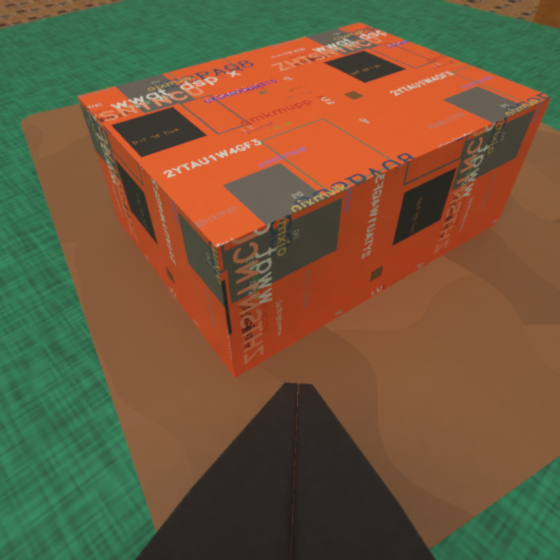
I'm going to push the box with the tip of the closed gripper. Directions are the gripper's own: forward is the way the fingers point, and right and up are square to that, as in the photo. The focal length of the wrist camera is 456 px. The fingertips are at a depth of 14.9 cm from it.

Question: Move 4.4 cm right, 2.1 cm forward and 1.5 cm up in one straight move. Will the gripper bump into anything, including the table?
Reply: No

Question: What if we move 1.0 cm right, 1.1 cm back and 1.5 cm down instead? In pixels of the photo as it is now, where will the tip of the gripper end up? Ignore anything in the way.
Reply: (327, 454)

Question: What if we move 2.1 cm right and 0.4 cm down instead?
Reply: (361, 406)

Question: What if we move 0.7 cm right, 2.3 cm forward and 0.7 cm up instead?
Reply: (318, 349)

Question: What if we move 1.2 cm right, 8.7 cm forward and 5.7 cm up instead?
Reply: (330, 211)
